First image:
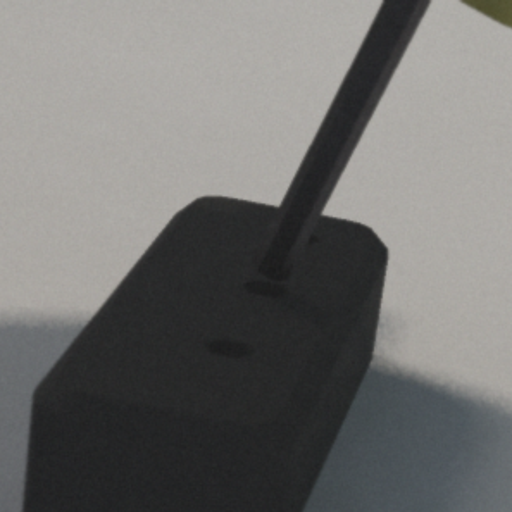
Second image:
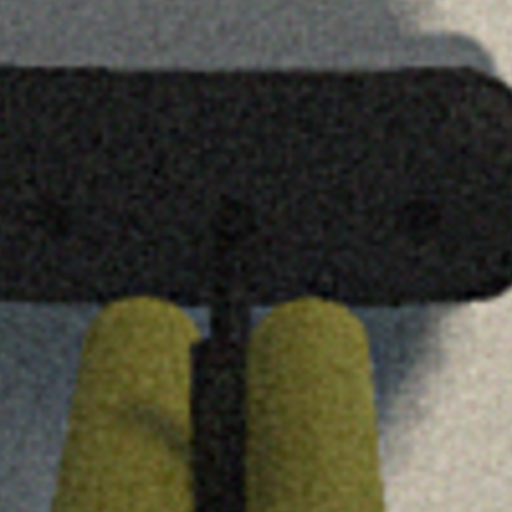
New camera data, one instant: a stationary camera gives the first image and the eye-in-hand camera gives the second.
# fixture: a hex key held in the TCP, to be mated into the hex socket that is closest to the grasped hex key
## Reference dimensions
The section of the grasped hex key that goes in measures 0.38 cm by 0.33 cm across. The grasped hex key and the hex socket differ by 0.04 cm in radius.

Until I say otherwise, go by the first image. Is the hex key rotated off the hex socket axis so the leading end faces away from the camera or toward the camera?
Away

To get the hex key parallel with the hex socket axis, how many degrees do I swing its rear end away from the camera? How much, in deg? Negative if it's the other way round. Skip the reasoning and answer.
3

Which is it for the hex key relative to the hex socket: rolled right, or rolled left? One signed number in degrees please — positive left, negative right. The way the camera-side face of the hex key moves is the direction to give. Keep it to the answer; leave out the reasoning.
0

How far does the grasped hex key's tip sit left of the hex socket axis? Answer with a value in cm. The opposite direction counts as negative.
0.00

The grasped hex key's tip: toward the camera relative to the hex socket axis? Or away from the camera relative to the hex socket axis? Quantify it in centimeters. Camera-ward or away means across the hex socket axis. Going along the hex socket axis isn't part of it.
0.00 cm

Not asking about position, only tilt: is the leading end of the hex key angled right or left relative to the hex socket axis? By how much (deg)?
Left, 18°

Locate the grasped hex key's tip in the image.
[268, 271]

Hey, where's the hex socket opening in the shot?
[266, 289]

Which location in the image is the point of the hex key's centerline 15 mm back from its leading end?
[340, 131]

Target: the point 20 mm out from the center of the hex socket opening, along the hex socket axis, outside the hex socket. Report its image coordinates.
[295, 76]

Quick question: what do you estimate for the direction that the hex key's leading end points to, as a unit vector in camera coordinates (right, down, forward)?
[-0.44, 0.76, 0.47]

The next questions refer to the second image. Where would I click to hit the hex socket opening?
[234, 222]

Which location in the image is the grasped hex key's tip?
[234, 225]

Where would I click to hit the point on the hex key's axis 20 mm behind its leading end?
[230, 337]

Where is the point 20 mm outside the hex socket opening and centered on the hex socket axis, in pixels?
[232, 261]

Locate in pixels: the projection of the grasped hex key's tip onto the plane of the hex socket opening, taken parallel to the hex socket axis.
[235, 222]

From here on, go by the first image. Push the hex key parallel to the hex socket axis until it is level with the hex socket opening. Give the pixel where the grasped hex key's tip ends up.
[266, 289]

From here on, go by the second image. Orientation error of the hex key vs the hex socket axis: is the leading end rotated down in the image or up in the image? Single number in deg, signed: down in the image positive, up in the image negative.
-18

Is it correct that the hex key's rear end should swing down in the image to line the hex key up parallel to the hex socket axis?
No
